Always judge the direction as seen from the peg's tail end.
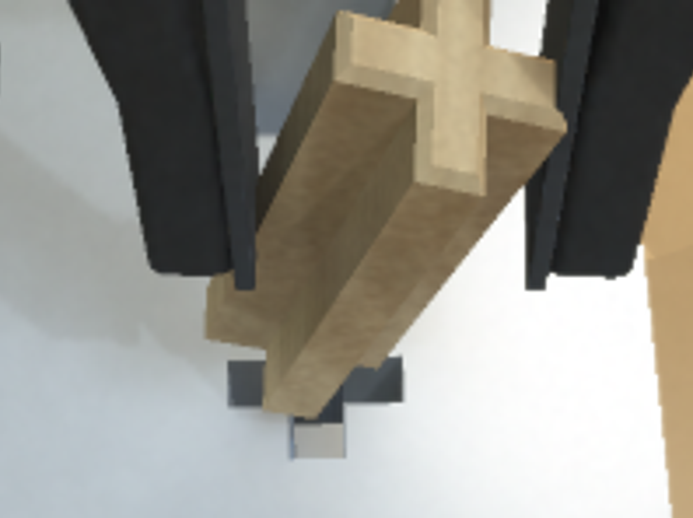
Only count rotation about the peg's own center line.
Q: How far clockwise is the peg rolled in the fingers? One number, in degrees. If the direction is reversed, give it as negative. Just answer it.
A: 2
